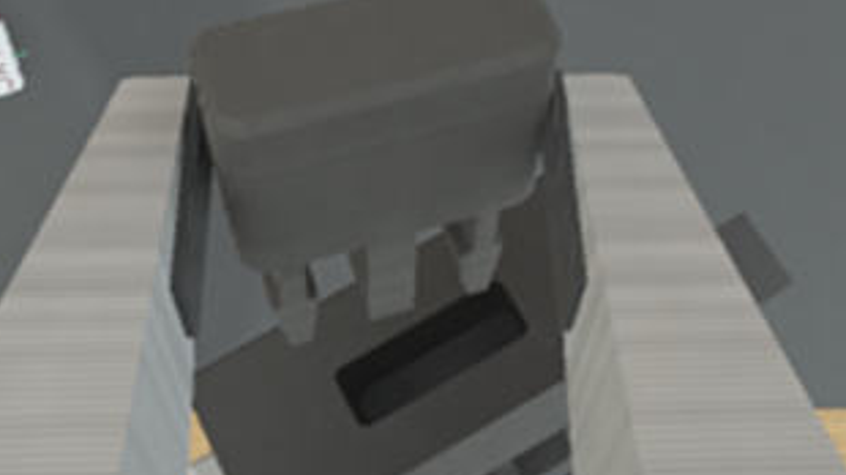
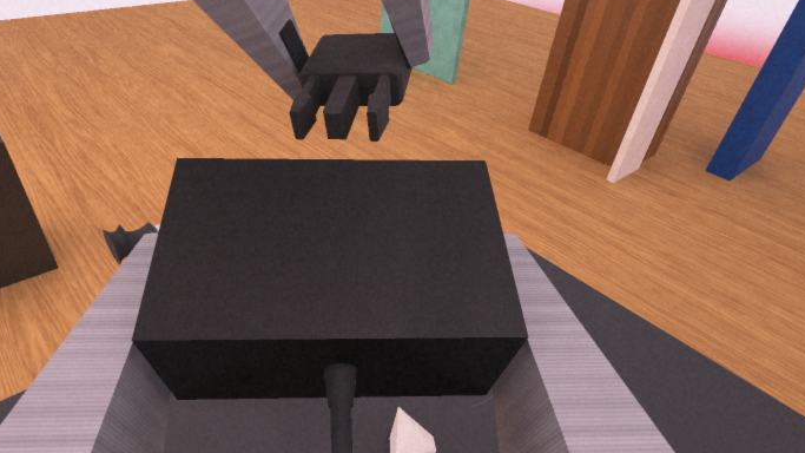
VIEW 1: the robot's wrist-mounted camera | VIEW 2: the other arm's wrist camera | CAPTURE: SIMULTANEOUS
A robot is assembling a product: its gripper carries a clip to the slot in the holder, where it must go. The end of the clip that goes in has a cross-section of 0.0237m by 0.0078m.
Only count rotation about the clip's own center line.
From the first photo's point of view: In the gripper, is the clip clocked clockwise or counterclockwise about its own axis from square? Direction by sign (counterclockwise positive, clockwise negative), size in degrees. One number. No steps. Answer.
17
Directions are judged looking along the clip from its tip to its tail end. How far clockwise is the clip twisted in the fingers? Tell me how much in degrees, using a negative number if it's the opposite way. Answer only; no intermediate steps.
17
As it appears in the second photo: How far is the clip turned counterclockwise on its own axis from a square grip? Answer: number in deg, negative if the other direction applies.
-17
